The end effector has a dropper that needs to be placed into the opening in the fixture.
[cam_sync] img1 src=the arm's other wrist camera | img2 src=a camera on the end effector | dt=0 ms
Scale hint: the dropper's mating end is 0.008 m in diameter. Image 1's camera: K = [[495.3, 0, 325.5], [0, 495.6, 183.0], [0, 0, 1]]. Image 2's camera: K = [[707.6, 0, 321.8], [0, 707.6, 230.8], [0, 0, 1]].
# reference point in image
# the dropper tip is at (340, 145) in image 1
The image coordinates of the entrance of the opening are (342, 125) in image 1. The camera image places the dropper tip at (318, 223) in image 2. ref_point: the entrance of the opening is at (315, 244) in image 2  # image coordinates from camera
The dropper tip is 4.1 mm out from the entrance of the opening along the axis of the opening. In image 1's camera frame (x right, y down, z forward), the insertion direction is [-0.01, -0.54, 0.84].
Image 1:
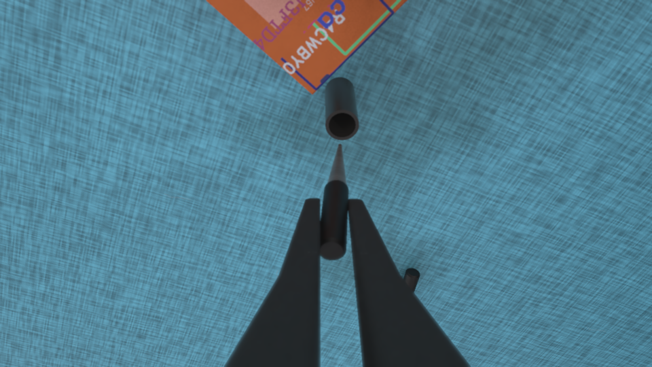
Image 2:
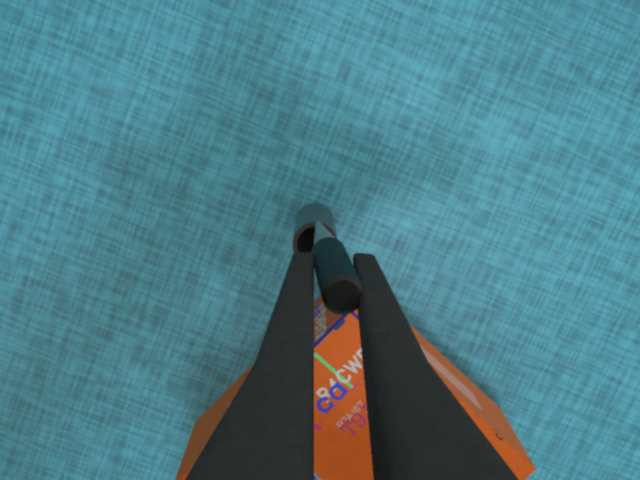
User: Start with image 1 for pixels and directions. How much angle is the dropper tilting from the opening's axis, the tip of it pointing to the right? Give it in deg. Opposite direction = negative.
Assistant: 3.7
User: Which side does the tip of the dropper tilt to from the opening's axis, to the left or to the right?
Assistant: right
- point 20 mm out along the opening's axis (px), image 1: (343, 147)
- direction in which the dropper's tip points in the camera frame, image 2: [-0.08, -0.22, 0.97]
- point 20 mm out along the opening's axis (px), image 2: (315, 259)
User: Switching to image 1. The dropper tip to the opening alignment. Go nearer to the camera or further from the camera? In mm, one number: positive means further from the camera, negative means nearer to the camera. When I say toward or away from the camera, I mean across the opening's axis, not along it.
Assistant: -7.4
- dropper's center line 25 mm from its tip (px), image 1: (337, 174)
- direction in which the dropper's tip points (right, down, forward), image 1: [0.06, -0.52, 0.85]
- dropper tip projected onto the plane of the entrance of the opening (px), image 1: (339, 140)
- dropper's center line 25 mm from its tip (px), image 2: (324, 243)
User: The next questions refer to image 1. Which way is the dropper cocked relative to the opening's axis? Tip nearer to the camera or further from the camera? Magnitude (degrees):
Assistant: 1.8° further
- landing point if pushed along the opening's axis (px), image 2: (317, 221)
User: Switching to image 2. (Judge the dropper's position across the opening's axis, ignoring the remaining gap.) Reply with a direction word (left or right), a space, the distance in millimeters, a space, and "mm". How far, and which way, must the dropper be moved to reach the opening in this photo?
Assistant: left 0.9 mm
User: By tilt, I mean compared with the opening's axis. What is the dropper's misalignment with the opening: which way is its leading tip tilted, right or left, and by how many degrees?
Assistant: Left, 3.8 degrees
